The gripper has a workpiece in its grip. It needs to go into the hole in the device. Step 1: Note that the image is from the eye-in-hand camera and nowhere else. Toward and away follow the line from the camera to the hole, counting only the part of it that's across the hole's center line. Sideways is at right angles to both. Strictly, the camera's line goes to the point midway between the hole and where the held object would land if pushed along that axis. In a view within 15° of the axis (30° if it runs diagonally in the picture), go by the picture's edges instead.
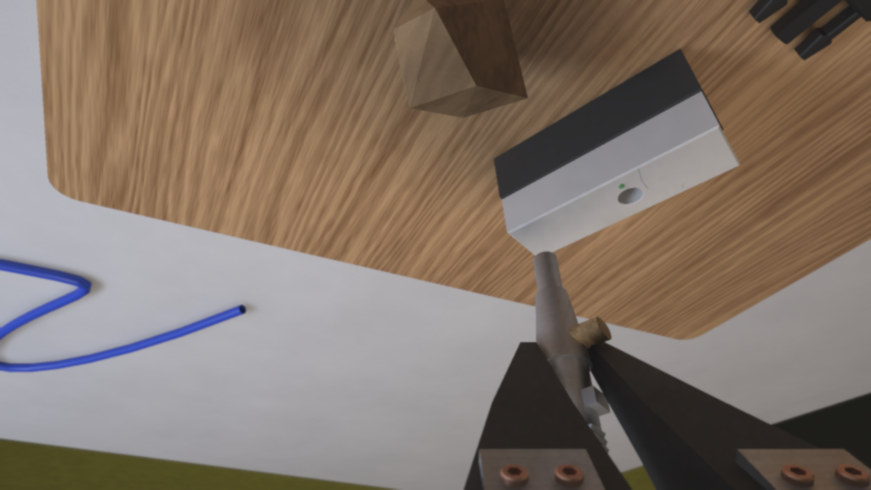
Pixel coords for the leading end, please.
[545, 258]
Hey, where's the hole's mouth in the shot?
[630, 196]
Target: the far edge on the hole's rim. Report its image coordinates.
[631, 203]
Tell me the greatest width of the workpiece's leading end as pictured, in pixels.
24
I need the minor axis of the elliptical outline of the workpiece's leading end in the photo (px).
15
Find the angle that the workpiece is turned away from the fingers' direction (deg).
36.5
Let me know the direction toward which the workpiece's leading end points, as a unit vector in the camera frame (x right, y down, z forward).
[0.00, -0.74, 0.68]
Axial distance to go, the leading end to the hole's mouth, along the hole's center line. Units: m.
0.019 m
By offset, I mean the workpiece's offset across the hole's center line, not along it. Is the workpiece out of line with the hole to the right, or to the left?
left
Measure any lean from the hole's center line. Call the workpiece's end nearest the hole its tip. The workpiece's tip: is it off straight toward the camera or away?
Away, by 6.1°.
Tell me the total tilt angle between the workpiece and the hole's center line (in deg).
6.2
